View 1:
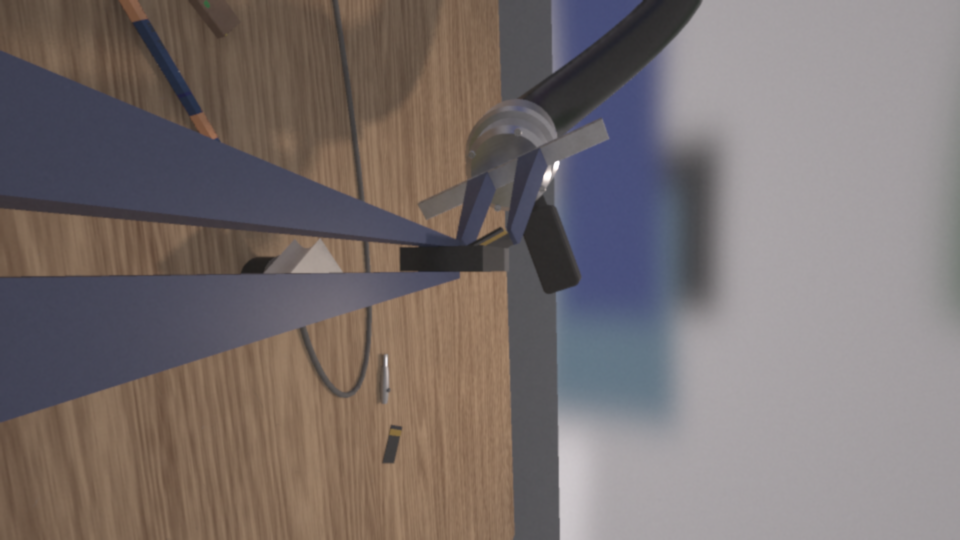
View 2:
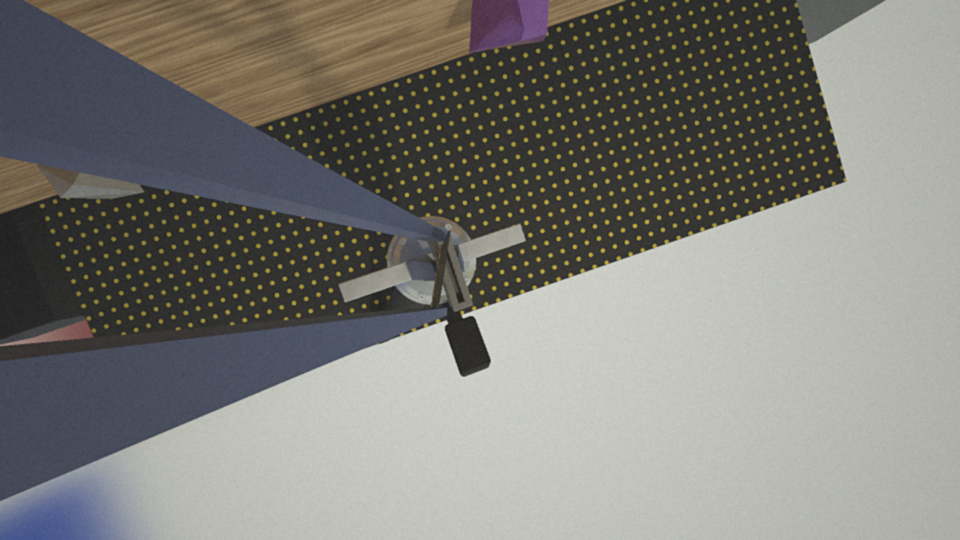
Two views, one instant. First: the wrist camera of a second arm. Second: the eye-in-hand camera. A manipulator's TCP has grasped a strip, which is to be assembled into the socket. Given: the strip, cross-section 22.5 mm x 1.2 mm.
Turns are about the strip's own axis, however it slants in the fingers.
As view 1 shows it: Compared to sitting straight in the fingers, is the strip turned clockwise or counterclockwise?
Counterclockwise
